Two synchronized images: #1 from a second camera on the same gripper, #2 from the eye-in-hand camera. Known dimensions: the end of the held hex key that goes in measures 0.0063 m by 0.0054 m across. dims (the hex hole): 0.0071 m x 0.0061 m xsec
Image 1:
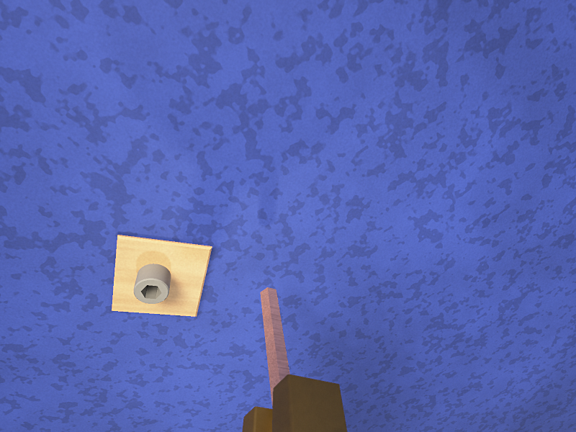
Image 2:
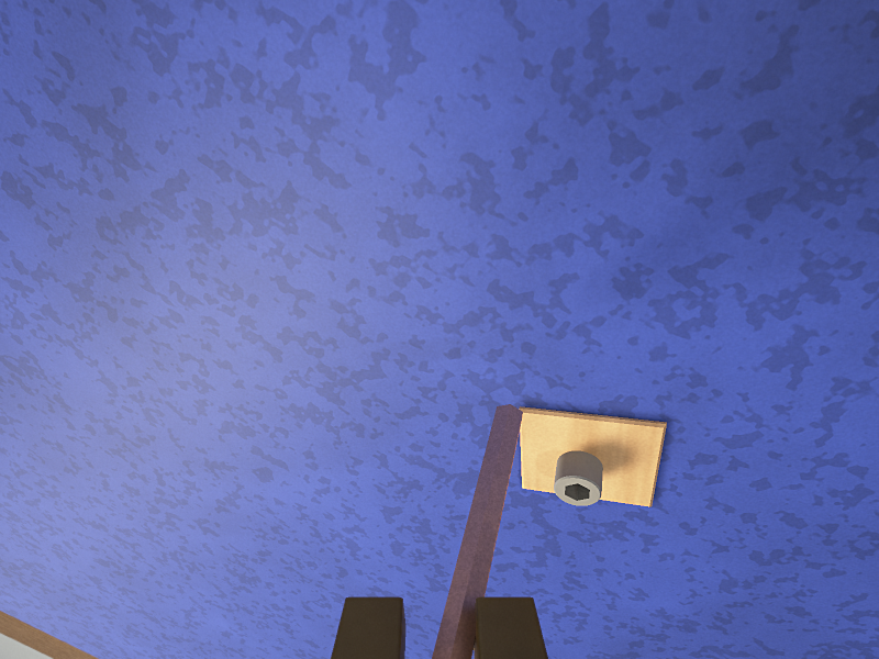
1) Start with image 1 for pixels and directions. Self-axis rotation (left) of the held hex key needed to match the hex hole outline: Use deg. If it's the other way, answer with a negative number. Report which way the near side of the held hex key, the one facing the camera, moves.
7

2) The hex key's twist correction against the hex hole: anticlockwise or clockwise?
The twist correction is anticlockwise.

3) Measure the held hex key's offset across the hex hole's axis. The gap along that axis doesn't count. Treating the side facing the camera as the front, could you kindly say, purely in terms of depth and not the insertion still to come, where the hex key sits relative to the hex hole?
In front of it

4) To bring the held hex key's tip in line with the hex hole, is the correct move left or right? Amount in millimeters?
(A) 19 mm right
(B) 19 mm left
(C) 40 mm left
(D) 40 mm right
C

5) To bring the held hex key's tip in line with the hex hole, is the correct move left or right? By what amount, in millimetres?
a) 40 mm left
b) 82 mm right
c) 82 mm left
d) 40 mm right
a
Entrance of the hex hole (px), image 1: [151, 292]
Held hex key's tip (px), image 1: [268, 293]
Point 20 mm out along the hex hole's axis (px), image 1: [143, 336]
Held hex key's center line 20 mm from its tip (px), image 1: [274, 339]
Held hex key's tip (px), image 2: [509, 412]
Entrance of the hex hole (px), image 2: [577, 492]
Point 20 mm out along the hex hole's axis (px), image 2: [570, 563]
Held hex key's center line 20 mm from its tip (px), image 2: [490, 494]
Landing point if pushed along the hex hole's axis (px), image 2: [517, 376]
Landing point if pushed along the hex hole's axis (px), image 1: [264, 272]

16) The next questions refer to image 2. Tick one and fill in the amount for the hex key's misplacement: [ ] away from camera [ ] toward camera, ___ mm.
Toward camera, 36 mm

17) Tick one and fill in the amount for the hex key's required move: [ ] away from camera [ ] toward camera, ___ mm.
Away from camera, 36 mm
